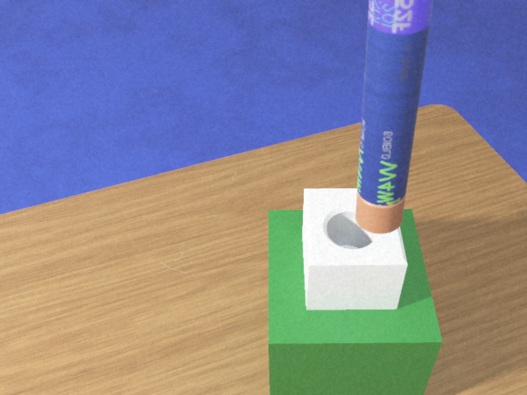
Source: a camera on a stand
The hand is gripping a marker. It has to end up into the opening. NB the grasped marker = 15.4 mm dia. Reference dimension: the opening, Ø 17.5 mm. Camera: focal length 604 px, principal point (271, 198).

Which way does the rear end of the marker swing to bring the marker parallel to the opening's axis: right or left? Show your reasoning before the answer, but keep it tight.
Bottom at (378, 219)
50 mm back along its center line: (391, 92)
If it were straight, that would be at (399, 96)
The difference has a component of 8.5 px left
At about 3.69 px/mm, that's 8.5 / 3.69 = 2.3 mm
Its rear end leans asin(2.3 / 50) = 3° that way, so its bottom points right
Answer: right

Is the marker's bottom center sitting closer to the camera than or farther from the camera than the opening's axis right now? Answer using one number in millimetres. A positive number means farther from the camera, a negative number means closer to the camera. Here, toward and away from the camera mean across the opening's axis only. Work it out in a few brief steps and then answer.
Bottom at (378, 219), opening at (351, 227)
Gap along the axis ≈ 7.0 mm
Pushed straight in, it lands at (376, 233)
Its miss has a component of 2.3 px closer to the camera
Scale that way ≈ 2.16 px/mm
Offset = 2.3 / 2.16 = 1.1 mm
Answer: -1.1

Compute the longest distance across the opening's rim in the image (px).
51

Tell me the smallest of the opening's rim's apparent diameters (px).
37

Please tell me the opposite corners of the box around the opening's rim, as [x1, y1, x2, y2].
[326, 208, 377, 246]

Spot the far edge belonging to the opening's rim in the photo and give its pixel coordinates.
(354, 209)

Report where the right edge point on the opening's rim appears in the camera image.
(377, 230)

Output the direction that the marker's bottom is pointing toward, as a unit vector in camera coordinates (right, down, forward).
[0.05, 0.73, 0.68]

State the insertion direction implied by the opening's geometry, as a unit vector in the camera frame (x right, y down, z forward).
[0.01, 0.70, 0.71]
